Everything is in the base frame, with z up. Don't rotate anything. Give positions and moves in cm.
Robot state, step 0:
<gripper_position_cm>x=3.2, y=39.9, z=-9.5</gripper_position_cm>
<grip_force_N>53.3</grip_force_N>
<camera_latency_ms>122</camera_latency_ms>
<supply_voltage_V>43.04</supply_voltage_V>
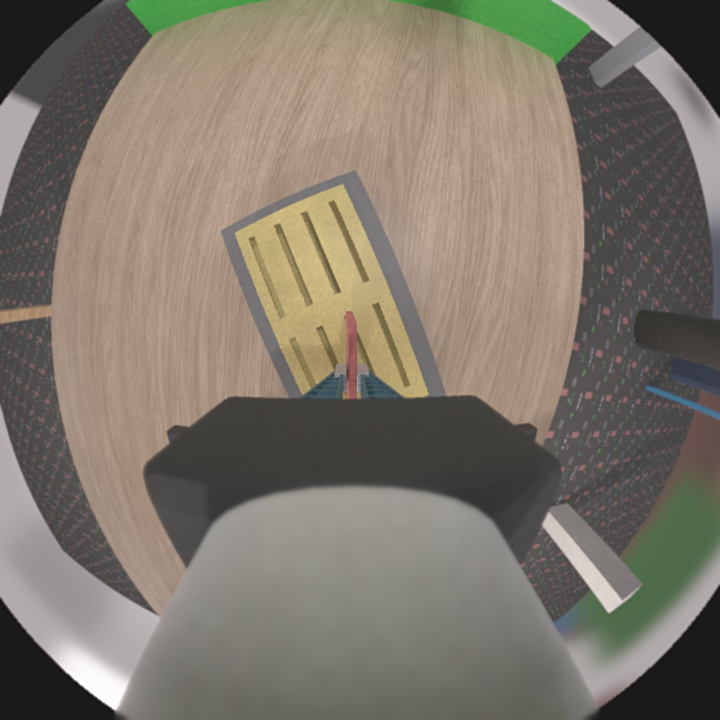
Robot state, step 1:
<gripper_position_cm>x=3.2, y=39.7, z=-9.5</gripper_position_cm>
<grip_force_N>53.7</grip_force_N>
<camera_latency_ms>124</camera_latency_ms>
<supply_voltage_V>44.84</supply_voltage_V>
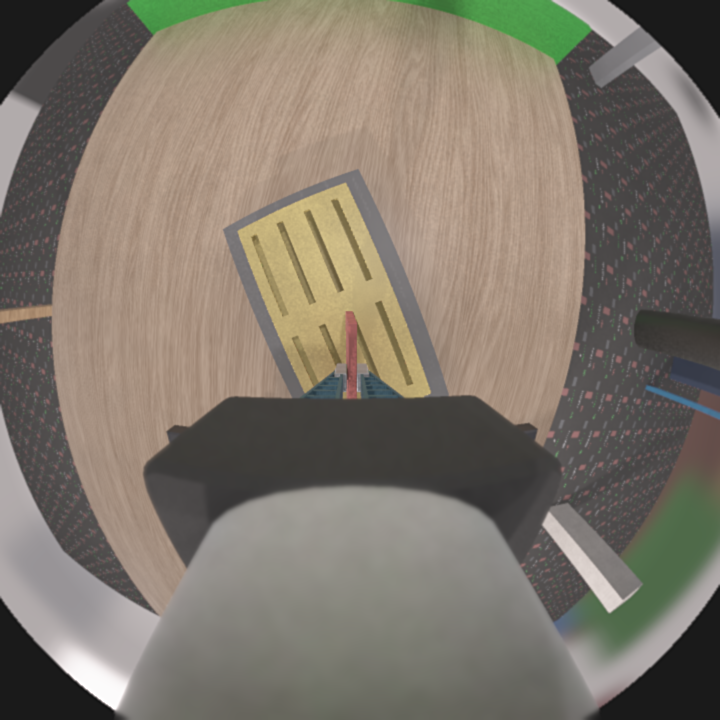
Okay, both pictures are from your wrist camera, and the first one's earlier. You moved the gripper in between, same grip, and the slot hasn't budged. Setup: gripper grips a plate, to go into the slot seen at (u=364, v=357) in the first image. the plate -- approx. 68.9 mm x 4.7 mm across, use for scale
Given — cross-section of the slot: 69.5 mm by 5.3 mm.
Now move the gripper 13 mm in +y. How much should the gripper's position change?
x=0.0, y=1.3, z=0.0
